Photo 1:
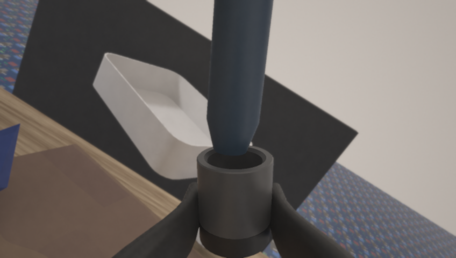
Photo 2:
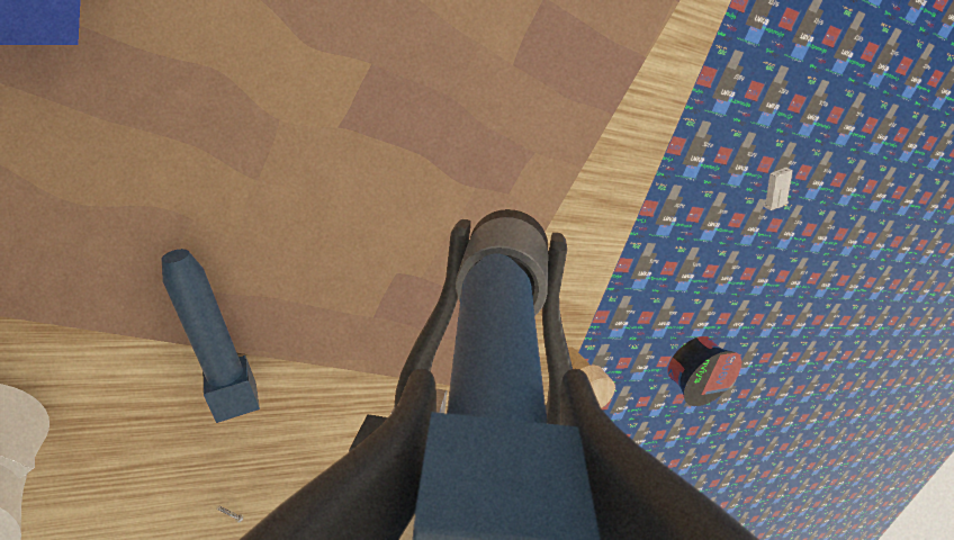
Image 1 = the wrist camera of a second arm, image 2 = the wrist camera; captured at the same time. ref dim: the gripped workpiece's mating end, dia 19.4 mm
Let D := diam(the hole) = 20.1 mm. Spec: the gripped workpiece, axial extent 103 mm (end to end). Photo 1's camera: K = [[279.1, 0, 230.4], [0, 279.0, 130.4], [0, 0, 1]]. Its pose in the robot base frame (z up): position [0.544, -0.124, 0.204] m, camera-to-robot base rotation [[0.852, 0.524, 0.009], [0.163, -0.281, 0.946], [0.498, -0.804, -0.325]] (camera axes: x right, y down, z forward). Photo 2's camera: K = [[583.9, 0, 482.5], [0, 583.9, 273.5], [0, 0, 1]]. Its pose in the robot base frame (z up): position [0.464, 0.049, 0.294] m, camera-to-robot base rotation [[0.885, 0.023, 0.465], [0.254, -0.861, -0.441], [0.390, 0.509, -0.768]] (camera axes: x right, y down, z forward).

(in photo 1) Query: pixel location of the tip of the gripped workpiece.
x=229, y=149

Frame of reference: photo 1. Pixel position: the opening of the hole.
x=235, y=156

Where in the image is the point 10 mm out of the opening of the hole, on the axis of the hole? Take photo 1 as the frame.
x=235, y=129

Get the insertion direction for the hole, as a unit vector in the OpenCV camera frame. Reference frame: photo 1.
[0.00, 0.96, 0.29]

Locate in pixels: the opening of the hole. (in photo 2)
x=501, y=288

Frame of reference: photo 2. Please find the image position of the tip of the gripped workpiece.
x=496, y=273

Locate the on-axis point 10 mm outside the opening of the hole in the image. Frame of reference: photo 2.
x=498, y=304

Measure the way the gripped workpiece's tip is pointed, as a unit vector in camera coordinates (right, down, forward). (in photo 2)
[0.02, -0.43, 0.90]

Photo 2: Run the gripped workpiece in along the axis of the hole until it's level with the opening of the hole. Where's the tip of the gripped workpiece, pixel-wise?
x=496, y=272

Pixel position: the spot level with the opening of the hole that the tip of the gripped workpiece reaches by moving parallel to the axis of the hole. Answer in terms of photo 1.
x=229, y=151

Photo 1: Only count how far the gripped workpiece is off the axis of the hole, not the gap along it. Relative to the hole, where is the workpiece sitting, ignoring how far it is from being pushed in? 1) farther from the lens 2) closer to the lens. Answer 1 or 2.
1

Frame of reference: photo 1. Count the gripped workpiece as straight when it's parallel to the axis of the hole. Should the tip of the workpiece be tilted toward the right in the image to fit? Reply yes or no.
yes

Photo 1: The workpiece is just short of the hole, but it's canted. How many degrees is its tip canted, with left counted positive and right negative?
+5.0°

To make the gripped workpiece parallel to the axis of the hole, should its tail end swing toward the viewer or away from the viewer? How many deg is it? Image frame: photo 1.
toward, 0.6°

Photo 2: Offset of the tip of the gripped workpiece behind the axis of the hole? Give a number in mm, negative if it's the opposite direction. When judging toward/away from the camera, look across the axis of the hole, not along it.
-5

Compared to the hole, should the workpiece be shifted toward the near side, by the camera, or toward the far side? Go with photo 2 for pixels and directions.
Toward the far side, 5 mm.
